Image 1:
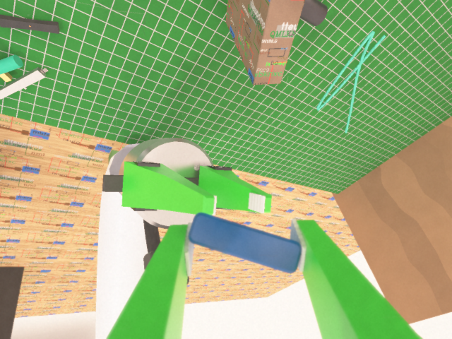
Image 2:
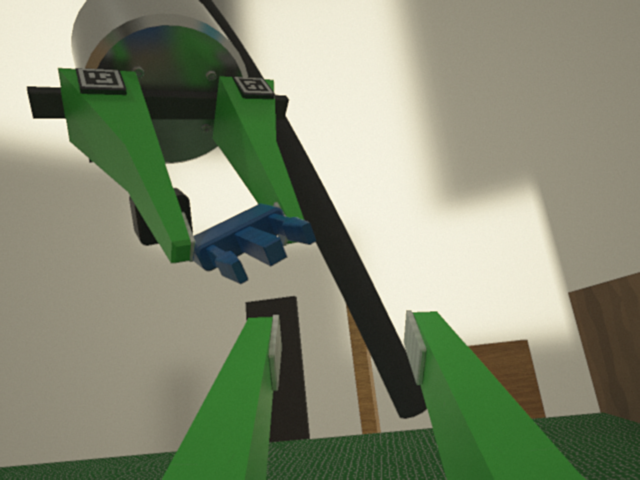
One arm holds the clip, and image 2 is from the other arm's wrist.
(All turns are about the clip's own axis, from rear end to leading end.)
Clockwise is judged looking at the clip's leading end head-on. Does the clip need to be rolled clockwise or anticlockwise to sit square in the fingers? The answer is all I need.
clockwise

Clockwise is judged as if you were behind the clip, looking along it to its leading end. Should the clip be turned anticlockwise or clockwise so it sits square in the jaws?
anticlockwise

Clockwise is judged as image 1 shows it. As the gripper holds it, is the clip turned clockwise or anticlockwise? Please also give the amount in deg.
19° clockwise
